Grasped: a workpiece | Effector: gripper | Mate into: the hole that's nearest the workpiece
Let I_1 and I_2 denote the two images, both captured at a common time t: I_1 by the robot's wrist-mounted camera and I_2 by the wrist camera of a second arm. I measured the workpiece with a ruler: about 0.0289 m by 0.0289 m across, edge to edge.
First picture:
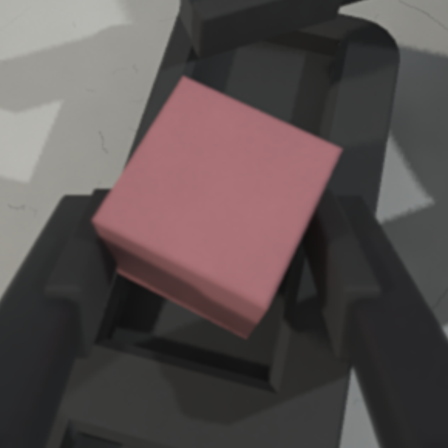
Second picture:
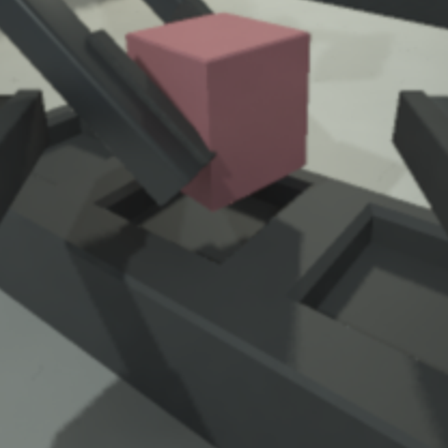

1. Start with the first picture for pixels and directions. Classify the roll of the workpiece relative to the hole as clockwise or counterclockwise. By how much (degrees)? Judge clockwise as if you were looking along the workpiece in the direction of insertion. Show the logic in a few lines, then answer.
Across its leading end, its midline runs from (155, 215) to (273, 274)
Matched to the hole, that would run from (150, 228) to (278, 261)
So it's rolled about 13° clockwise
=> Clockwise, 13°
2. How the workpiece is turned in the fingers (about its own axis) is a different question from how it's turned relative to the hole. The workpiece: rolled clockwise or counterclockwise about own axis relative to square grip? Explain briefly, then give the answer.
Across its leading end, its midline runs from (155, 215) to (273, 274)
Square in the fingers, that would run from (147, 244) to (279, 245)
So it's rolled about 27° clockwise
=> Clockwise
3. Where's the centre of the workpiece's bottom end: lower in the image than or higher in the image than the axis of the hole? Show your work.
Leading end at (213, 244), hole at (208, 278)
Gap along the axis ≈ 9.4 mm
Pushed straight in, it lands at (213, 257)
Its miss has a component of 21.0 px up in the image
Scale that way ≈ 4.34 px/mm
Offset = 21.0 / 4.34 = 4.8 mm
=> Higher
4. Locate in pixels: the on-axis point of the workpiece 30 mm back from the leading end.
(220, 190)
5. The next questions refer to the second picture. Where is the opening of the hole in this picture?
(206, 193)
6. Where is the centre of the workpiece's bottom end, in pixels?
(221, 165)
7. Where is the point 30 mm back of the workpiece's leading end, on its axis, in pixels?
(217, 47)
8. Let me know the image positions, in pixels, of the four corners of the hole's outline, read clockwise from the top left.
(103, 202), (196, 149), (303, 184), (219, 256)
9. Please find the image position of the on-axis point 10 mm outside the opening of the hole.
(204, 158)
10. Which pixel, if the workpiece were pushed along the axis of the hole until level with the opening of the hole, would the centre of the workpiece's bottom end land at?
(221, 199)
